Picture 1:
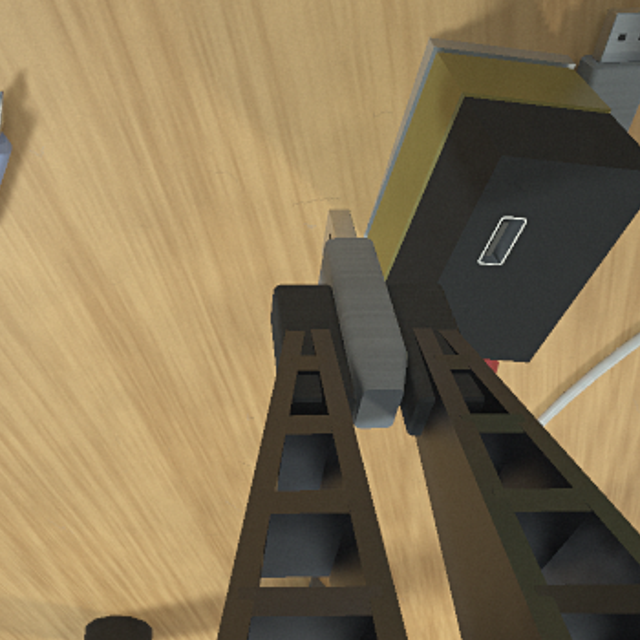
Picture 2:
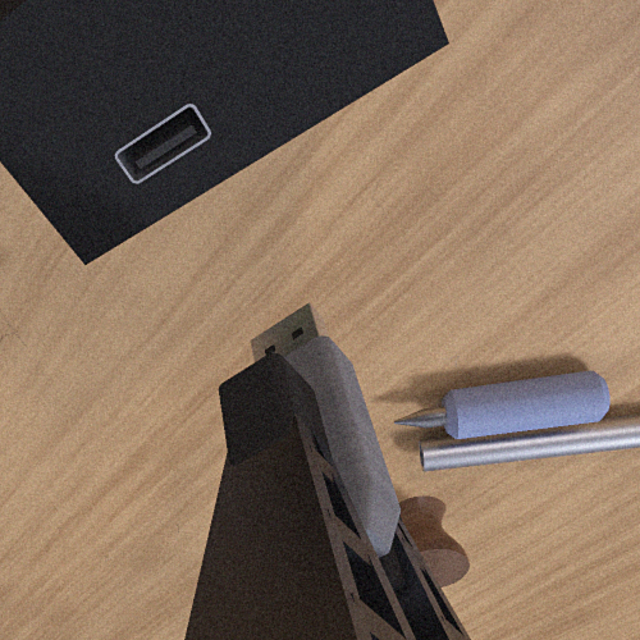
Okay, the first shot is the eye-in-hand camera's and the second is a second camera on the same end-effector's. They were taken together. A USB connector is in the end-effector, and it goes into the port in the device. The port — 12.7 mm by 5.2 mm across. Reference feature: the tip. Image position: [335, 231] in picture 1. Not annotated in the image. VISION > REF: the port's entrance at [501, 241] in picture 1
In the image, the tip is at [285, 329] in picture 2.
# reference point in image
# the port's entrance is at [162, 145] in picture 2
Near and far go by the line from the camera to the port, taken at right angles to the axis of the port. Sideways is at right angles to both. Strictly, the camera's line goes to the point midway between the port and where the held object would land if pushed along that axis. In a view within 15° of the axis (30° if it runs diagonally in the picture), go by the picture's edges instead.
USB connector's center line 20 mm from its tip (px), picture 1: [350, 293]
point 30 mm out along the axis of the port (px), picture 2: [174, 258]

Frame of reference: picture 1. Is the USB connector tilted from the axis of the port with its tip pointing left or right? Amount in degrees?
0°

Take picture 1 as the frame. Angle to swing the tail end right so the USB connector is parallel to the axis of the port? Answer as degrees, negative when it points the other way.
0
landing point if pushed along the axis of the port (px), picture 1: [334, 227]

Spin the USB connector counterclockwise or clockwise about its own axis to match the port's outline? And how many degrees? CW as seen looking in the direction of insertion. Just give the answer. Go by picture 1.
7° clockwise
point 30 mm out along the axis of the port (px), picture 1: [552, 338]
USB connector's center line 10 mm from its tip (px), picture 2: [295, 366]

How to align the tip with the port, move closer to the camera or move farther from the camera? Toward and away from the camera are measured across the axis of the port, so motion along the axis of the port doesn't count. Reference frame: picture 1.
farther

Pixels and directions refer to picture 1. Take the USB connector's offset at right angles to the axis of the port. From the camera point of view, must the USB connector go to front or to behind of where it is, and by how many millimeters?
To behind, 22 mm
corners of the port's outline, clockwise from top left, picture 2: [115, 154], [191, 104], [209, 134], [135, 182]
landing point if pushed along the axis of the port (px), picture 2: [284, 324]
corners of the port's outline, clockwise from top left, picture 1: [503, 217], [525, 219], [500, 264], [479, 262]

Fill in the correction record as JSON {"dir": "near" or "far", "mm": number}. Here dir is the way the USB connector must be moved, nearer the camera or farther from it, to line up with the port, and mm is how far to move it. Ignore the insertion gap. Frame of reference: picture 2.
{"dir": "near", "mm": 36}

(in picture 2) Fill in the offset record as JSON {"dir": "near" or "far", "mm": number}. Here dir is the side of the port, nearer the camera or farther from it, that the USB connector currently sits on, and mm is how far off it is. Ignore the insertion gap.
{"dir": "far", "mm": 36}
